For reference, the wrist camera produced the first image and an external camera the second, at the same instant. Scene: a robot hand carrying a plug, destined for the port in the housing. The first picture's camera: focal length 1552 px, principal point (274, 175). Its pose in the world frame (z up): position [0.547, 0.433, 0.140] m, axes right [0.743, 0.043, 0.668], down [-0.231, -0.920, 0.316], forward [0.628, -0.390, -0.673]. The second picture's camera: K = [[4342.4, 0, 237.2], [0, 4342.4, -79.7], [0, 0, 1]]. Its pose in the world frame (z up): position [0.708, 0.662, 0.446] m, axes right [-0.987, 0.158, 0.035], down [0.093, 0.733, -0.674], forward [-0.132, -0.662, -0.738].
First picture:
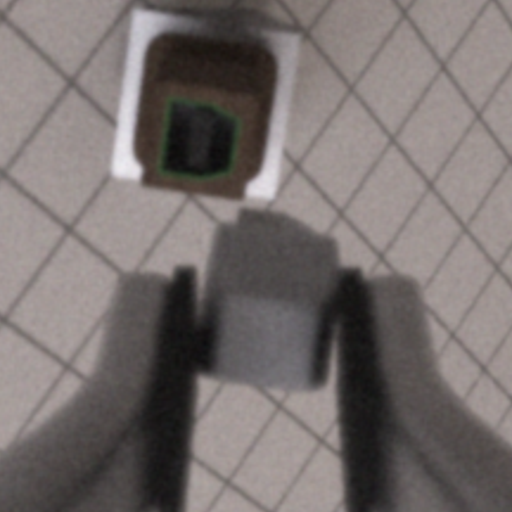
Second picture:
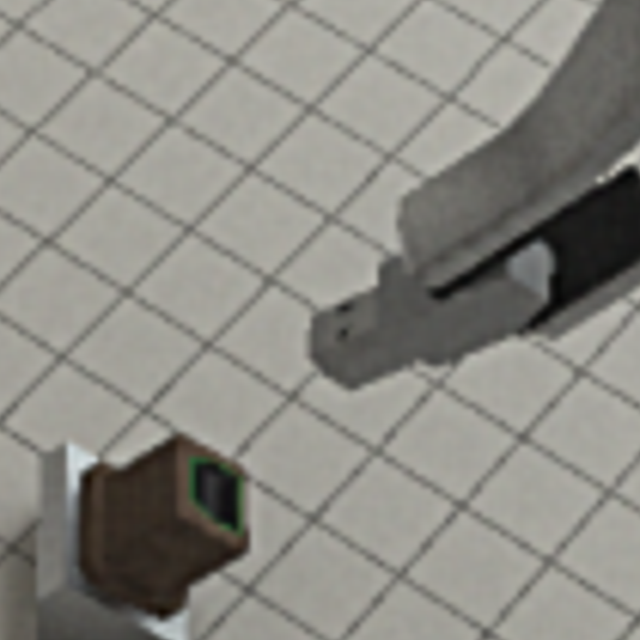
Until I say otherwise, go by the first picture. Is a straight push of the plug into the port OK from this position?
No. Swing the plug's tail end 7° further from the camera, pivoting on its tip. Move the plug 8 mm to the left and 3 mm nearer to the camera. Then guide it straight in.
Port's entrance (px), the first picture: (199, 141)
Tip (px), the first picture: (272, 252)
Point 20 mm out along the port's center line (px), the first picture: (191, 196)
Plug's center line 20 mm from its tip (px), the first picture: (268, 308)
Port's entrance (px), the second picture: (214, 491)
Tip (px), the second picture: (328, 350)
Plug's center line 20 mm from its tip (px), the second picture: (459, 292)
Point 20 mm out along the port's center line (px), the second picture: (333, 420)
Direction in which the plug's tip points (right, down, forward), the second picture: [-0.72, 0.38, 0.58]
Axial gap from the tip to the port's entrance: 27 mm
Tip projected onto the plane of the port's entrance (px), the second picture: (164, 450)
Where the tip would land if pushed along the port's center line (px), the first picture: (271, 168)

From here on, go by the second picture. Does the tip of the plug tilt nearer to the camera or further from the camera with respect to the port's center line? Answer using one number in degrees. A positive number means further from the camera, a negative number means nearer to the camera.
3

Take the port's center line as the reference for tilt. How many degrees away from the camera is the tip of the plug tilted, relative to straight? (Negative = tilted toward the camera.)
3°
